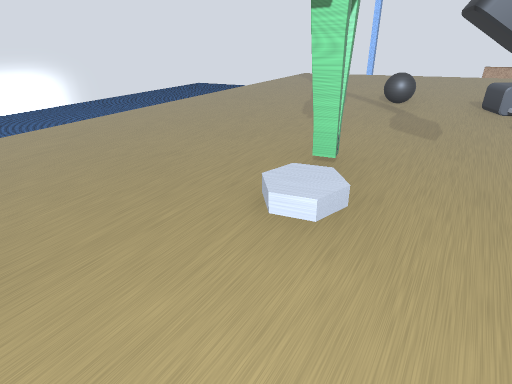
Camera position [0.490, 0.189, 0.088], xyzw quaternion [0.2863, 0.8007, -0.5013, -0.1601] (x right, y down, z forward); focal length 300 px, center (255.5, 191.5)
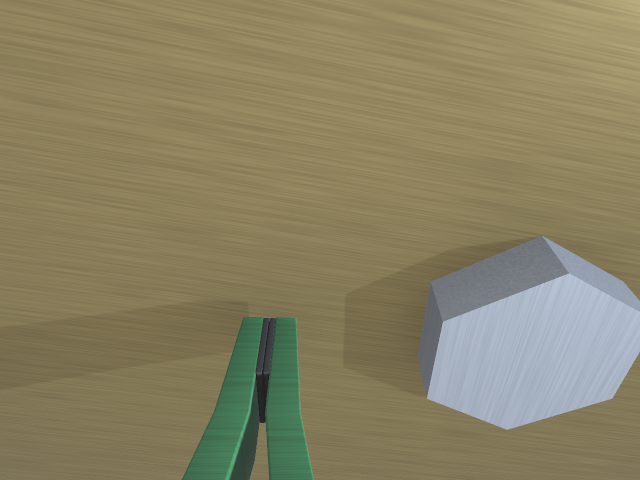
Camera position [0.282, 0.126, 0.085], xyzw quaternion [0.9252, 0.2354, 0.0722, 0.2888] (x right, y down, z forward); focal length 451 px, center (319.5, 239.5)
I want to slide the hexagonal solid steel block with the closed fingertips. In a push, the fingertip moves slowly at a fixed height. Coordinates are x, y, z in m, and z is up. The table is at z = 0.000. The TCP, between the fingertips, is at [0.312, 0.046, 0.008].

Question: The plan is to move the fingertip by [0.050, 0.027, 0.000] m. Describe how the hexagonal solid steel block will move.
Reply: It slides along with almost no turn.

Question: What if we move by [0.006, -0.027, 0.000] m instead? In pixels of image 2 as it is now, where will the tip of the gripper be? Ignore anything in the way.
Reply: [251, 409]

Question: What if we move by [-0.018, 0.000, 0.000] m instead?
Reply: [203, 318]

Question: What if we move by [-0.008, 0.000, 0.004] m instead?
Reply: [239, 346]
